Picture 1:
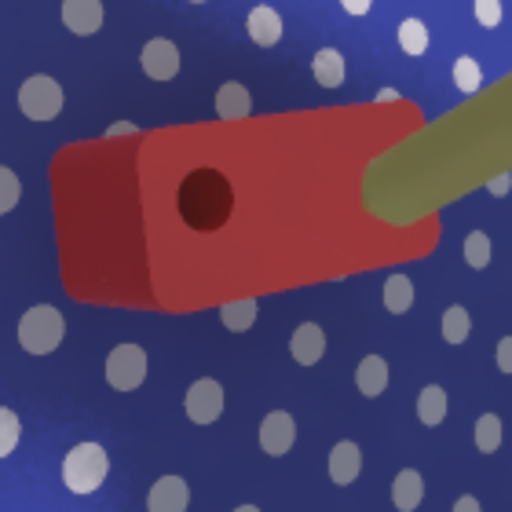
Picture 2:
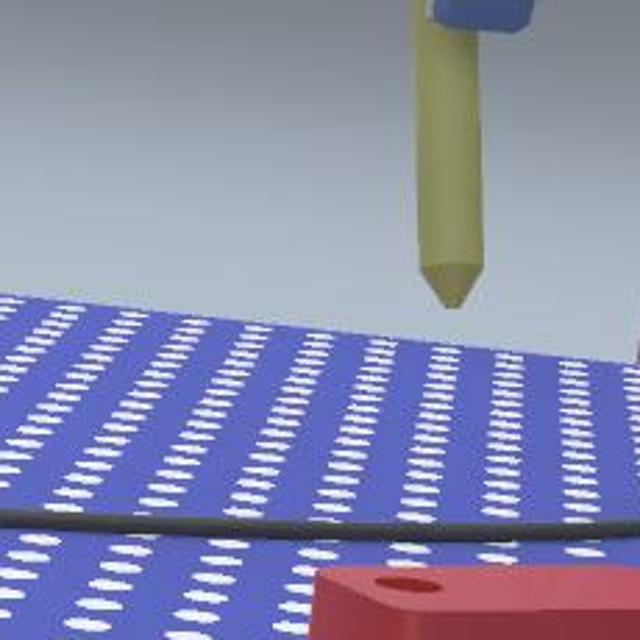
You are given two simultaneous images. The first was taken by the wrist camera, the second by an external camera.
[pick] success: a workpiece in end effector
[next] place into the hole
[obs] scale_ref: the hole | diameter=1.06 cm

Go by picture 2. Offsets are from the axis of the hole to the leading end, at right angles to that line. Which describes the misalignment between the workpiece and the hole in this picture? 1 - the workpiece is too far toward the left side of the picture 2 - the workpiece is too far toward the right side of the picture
2
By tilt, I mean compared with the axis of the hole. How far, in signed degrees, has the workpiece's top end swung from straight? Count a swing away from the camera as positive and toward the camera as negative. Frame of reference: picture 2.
+15°
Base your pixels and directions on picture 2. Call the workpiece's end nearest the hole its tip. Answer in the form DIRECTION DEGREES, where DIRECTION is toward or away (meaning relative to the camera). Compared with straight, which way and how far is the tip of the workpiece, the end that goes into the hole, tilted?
toward 15
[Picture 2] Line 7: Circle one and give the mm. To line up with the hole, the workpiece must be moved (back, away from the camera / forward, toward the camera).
Back, away from the camera, 1.4 mm
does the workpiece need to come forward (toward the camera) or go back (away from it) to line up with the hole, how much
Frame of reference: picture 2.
back, 1.4 mm
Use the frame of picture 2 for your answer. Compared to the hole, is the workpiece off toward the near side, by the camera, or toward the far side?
Toward the near side, 1.4 mm.
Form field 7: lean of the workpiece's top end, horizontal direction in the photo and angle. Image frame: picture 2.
Left, 9°
